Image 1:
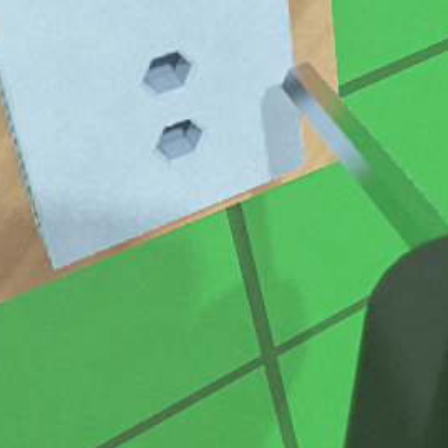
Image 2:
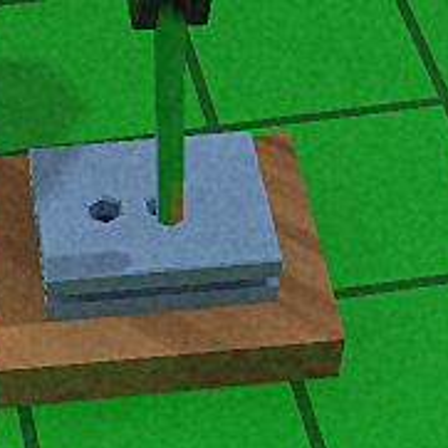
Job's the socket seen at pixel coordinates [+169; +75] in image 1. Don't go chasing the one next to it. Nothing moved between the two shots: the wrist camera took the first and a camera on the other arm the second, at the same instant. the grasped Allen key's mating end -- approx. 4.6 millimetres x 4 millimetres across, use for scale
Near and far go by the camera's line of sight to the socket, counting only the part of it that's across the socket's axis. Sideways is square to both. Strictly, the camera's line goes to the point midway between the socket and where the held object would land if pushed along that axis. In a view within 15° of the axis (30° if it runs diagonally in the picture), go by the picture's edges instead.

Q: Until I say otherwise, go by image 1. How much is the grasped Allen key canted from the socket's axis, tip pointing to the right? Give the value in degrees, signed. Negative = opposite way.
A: 0.9
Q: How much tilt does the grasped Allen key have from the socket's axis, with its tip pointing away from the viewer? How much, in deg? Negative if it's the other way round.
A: -1.3
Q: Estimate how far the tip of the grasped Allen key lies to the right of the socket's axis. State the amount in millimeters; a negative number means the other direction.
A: 10.7
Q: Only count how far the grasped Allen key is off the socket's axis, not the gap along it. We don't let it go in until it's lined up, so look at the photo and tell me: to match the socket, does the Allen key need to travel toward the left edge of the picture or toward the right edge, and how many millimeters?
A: Toward the left edge, 10.7 mm
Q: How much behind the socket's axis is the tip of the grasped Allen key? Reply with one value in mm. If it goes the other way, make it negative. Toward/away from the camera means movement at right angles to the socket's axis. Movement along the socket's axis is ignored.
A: 5.3
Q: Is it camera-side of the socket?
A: No.
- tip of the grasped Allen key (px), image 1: [298, 78]
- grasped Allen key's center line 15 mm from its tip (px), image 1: [362, 154]
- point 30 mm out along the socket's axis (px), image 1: [282, 239]
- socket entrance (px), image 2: [161, 203]
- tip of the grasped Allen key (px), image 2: [169, 217]
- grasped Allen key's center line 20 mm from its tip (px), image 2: [169, 108]
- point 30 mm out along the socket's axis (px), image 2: [166, 41]
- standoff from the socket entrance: 7.8 mm
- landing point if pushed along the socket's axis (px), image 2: [167, 256]
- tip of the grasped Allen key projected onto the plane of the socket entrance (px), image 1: [270, 45]
